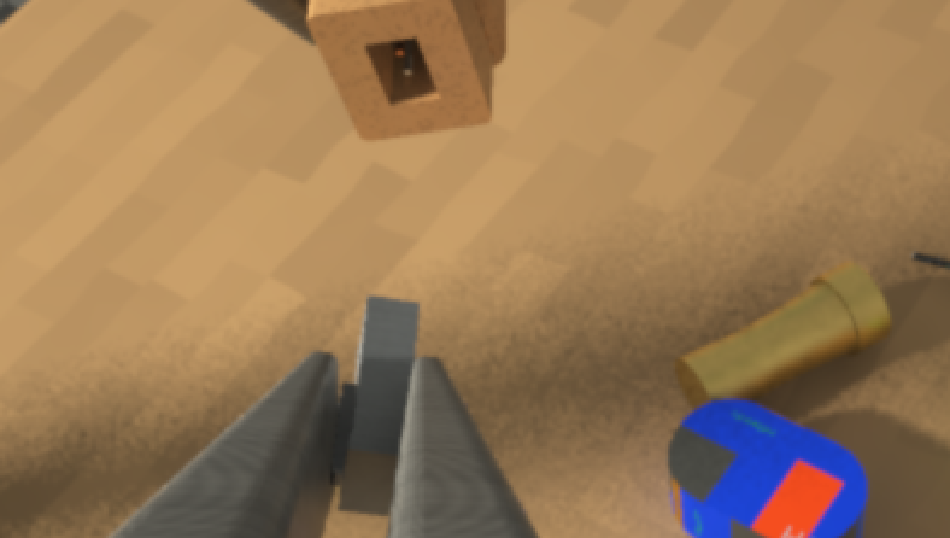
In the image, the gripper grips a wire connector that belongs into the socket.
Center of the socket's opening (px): [403, 72]
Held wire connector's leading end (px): [388, 325]
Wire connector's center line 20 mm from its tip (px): [374, 473]
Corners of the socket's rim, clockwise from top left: [364, 45], [416, 37], [440, 98], [390, 106]
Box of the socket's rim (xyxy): [364, 37, 440, 106]
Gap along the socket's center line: 29.0 mm
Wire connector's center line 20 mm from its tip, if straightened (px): [378, 485]
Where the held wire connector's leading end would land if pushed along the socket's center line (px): [401, 126]
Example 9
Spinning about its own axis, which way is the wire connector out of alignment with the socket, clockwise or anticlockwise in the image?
It's out clockwise.
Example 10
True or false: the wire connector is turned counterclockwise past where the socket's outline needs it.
False
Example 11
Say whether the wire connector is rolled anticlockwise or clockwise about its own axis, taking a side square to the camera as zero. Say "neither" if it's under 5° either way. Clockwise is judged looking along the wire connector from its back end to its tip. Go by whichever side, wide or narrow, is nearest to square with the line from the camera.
neither
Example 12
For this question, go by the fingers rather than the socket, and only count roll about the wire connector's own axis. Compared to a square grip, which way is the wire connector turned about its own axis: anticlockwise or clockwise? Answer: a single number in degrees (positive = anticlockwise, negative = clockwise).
-8
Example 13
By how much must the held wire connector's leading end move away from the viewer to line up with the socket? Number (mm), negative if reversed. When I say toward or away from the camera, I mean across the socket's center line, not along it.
-8.6
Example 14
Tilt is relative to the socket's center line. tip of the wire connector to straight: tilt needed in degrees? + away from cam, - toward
-6°
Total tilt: 6°
